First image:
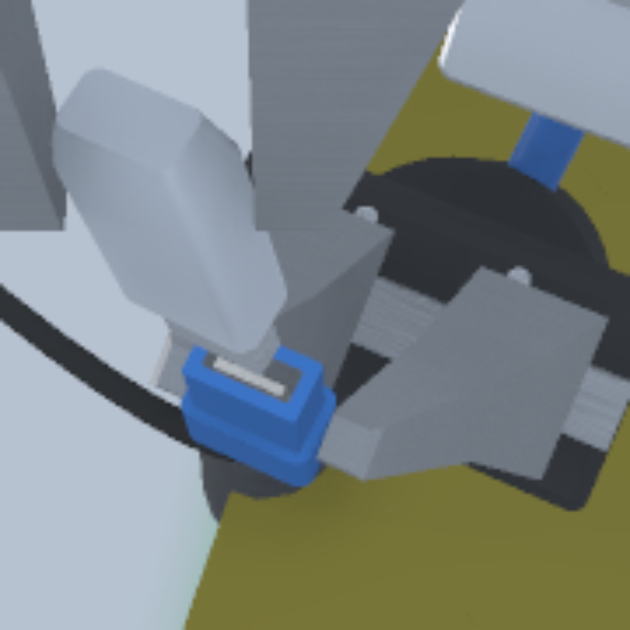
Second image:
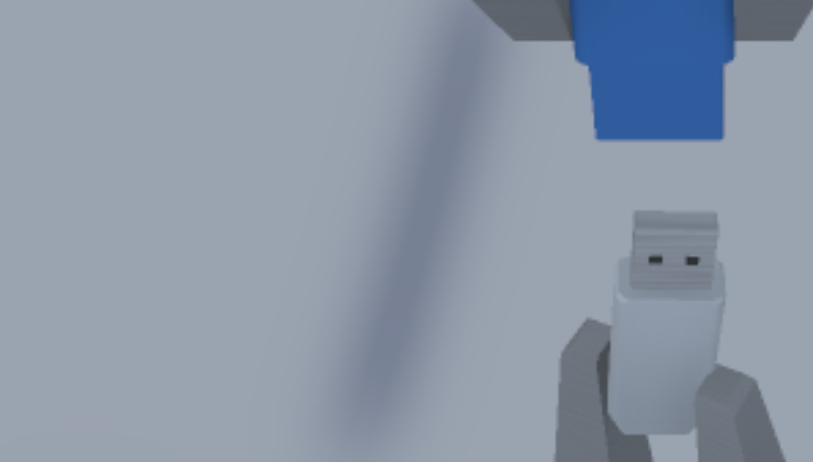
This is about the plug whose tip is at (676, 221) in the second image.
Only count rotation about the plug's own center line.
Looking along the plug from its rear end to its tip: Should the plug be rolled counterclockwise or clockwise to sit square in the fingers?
Counterclockwise

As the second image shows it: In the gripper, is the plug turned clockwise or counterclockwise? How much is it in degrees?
Counterclockwise, 30 degrees
